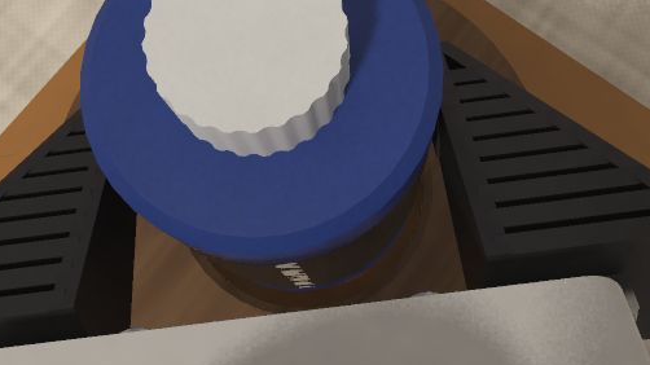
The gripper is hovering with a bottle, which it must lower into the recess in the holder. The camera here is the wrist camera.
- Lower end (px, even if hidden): (299, 172)
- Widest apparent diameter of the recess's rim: 240 px
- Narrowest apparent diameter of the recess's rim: 235 px
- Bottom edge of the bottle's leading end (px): (299, 281)
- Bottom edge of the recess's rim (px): (302, 307)
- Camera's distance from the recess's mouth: 19.7 cm
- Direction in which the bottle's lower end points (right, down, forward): [0.06, 0.28, 0.96]
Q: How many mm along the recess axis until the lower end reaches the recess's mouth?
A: Unclear from nearly end-on: probably 3 to 24 mm. A side view would help.
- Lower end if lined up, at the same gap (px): (300, 164)
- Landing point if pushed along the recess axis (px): (303, 191)
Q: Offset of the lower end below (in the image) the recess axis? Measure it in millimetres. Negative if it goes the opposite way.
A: +1.8
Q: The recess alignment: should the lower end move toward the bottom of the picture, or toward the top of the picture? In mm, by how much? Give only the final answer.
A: Up, 1.8 mm
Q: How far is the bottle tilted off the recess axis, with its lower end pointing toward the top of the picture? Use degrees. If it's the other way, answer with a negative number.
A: +1
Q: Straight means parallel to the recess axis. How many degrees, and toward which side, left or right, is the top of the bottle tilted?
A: 2 degrees, left
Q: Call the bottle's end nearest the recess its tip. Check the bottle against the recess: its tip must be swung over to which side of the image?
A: Left
